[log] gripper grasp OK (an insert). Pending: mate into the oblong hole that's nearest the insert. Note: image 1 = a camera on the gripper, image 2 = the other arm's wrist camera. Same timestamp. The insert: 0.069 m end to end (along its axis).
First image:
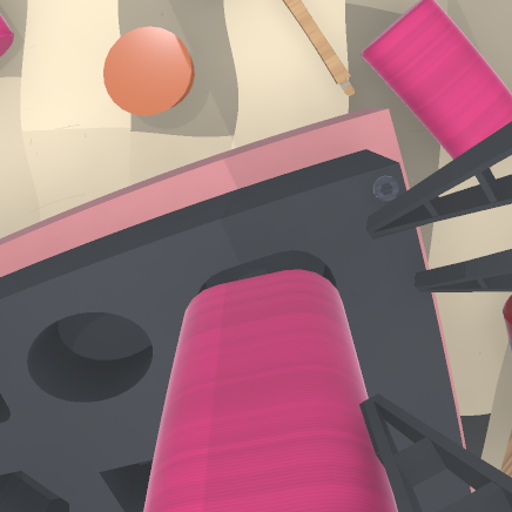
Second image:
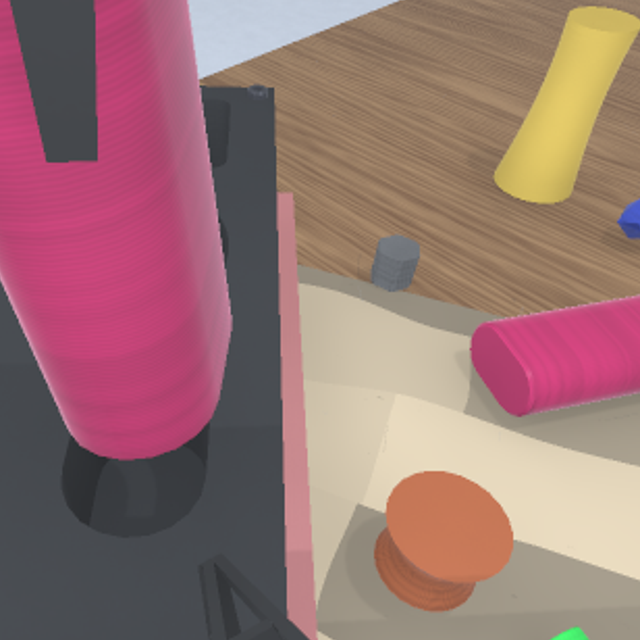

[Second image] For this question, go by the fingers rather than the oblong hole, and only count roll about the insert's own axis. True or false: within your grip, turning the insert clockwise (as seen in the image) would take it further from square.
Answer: True

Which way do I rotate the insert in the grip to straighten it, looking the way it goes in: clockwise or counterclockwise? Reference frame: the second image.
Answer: counterclockwise

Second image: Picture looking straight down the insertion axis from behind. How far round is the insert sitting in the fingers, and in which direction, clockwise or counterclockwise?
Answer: 17° clockwise

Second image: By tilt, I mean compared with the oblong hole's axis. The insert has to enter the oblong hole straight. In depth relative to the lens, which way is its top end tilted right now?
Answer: Away from the lens

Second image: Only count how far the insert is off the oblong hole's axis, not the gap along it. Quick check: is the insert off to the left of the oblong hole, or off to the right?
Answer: It's off to the right.

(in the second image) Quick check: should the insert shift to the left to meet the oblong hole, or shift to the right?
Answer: It should shift to the left.

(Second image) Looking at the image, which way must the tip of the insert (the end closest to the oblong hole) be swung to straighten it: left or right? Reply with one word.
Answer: left

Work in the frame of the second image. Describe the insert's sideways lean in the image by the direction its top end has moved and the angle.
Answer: Left, 8°

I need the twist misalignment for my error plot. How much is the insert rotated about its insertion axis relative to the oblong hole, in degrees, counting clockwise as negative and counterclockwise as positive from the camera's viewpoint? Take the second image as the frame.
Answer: -5°

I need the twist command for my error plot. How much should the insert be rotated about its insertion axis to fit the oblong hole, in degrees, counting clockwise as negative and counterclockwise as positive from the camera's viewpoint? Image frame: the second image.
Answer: 5°

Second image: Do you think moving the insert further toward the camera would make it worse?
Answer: Yes

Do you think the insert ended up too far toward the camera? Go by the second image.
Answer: Yes

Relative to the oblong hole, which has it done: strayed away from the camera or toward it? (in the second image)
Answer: toward
